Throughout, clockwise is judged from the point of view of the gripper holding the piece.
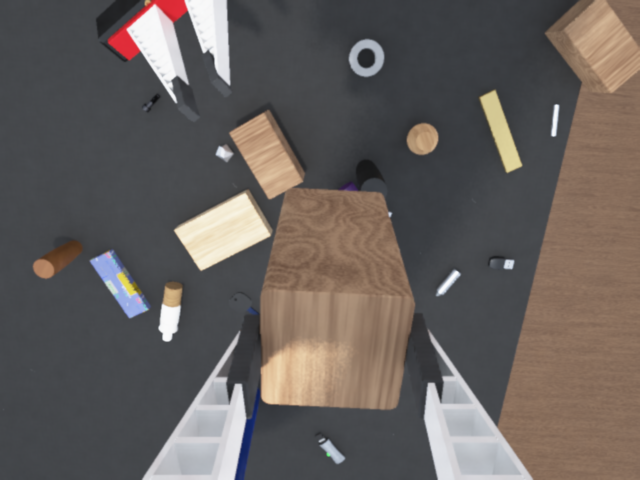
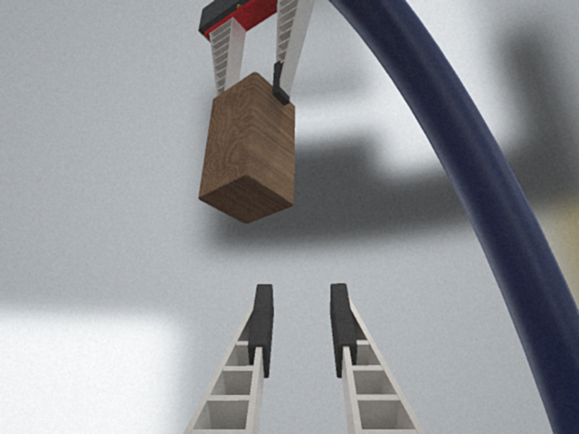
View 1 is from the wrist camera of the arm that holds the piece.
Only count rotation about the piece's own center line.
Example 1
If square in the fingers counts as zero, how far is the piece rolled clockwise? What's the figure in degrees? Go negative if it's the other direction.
+4
